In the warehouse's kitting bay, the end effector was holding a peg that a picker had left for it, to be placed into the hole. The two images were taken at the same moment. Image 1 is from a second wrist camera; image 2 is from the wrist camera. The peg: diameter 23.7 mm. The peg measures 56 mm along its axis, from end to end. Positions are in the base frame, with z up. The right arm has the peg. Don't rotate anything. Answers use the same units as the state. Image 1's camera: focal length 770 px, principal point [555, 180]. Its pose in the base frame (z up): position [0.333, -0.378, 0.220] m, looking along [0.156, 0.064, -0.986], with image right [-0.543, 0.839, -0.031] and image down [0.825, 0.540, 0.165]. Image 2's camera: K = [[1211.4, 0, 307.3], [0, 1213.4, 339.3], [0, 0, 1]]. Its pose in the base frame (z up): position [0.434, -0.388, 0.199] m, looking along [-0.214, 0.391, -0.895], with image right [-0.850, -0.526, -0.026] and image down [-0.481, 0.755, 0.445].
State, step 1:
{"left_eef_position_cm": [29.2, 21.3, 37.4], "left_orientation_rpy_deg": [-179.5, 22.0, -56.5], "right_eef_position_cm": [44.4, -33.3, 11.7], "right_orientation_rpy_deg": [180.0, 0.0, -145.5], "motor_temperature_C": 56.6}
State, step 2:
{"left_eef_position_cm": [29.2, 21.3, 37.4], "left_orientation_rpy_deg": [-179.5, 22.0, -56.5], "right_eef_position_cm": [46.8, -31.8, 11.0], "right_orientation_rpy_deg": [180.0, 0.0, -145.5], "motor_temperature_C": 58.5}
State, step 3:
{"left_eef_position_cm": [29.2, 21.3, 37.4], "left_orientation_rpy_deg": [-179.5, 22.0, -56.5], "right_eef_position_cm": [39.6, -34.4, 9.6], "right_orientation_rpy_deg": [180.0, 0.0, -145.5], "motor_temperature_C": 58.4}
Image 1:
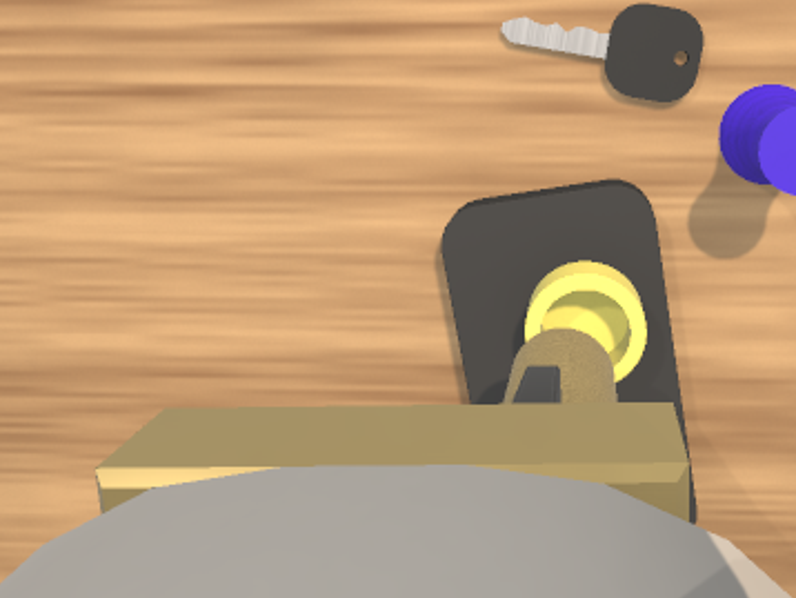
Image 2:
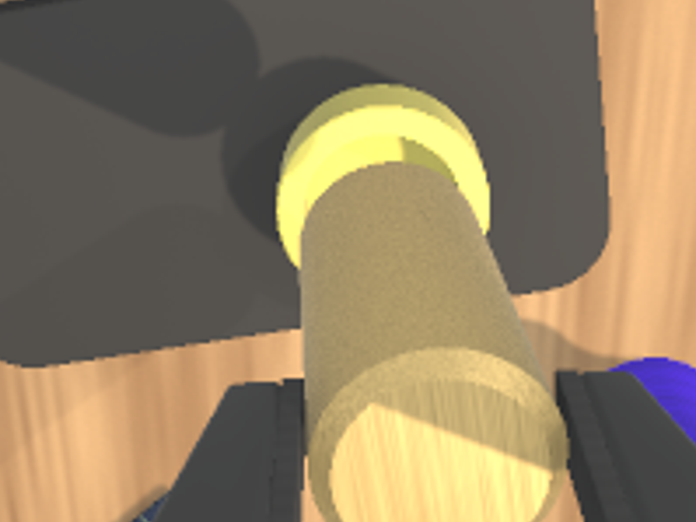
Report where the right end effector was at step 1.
[44.4, -33.3, 11.7]
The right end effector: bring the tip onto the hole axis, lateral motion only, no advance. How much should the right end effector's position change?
[-0.3, 0.5, 0.0]
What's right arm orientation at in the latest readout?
[180.0, 0.0, -145.5]
